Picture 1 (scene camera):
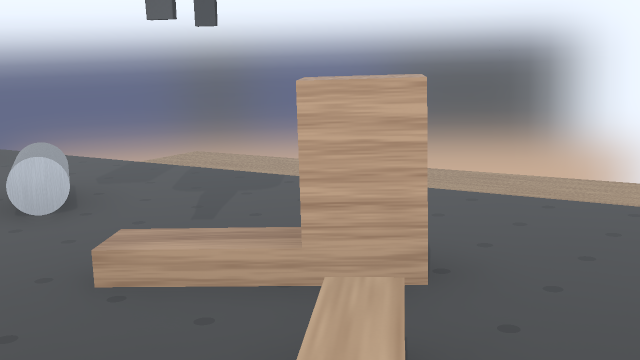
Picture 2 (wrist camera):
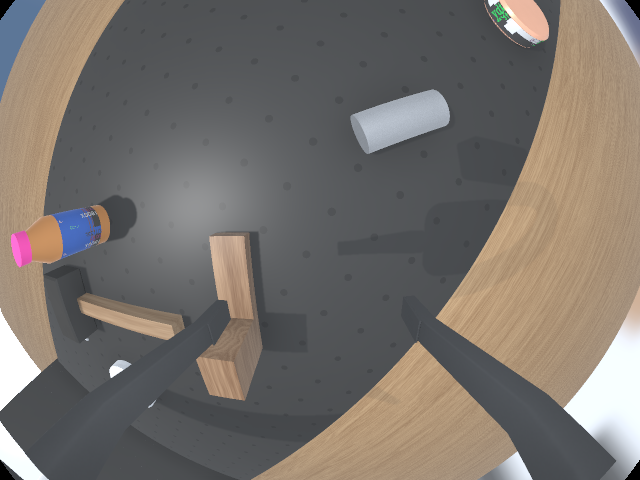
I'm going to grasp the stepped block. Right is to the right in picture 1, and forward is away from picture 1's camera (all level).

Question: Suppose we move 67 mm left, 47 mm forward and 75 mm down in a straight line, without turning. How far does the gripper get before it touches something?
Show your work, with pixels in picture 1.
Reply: Path of the gripper's tip: (187, 23) to (89, 169)
Height above the table: 98 mm to 23 mm
Nothing is in the way.
Answer: All the way
